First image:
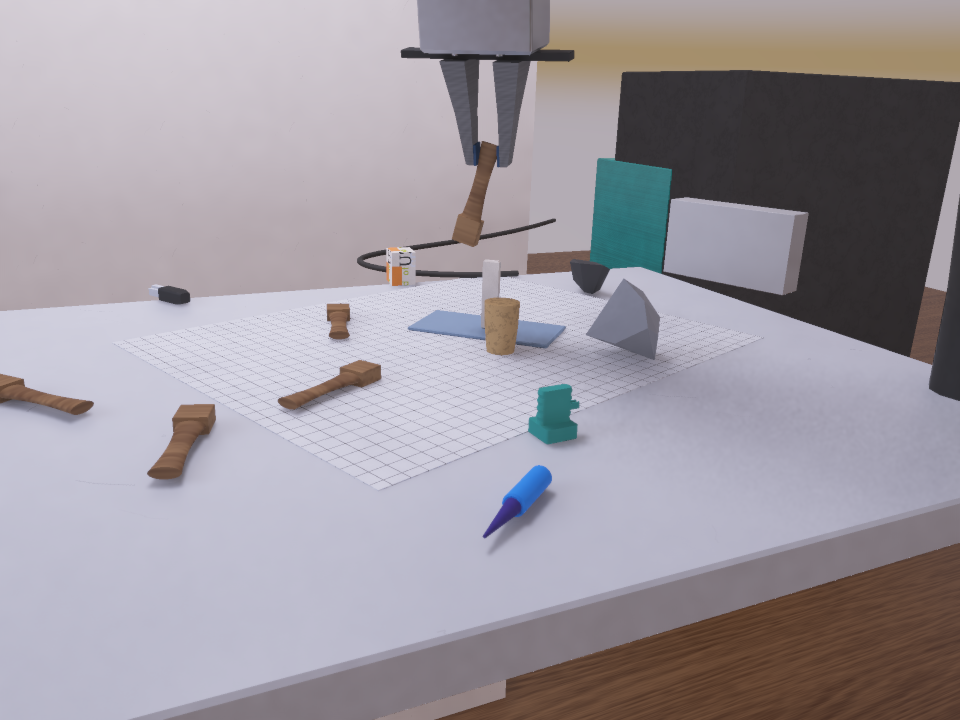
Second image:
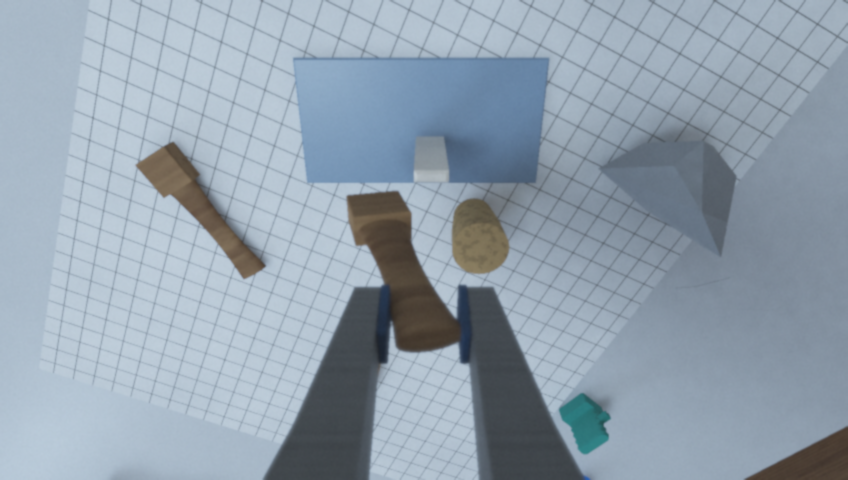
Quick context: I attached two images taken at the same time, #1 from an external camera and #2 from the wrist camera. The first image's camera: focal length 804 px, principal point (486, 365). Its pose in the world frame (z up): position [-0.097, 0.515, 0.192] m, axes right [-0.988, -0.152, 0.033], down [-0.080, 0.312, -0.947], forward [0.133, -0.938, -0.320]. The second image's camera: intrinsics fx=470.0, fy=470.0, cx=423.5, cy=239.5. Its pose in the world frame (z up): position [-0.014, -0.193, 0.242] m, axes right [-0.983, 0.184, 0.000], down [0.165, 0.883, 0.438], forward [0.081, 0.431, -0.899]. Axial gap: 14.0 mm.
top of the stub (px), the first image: (492, 260)
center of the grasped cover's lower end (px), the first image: (464, 242)
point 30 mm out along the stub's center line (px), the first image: (493, 223)
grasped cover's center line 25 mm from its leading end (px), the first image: (472, 213)
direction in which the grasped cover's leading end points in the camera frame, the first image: [-0.27, 0.88, 0.40]
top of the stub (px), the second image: (431, 177)
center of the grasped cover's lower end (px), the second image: (373, 205)
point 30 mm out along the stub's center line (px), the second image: (432, 205)
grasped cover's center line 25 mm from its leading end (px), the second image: (385, 234)
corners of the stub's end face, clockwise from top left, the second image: (416, 174), (445, 174), (445, 180), (417, 180)
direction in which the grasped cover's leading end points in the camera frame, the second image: [-0.26, -0.44, 0.86]
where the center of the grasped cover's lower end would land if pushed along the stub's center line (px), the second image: (376, 192)
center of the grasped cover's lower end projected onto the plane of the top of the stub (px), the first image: (464, 259)

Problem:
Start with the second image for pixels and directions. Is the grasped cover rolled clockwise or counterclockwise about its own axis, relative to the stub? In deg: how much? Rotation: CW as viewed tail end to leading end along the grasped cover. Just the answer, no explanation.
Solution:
0 degrees

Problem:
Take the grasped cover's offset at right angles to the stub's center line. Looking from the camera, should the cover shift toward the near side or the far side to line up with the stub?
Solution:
Near side

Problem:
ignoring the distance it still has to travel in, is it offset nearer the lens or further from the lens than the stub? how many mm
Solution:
further from the lens, 9.3 mm

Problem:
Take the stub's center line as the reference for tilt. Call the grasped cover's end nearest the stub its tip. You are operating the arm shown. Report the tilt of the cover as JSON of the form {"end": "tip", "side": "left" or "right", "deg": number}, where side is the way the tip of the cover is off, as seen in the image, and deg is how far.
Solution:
{"end": "tip", "side": "left", "deg": 15}

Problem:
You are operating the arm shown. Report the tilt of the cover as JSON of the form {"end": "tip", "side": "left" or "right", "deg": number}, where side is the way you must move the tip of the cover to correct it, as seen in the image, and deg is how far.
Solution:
{"end": "tip", "side": "right", "deg": 15}

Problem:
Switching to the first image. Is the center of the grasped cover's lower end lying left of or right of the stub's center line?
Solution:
left

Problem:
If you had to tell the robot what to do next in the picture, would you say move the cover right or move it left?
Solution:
I'd say move it right.
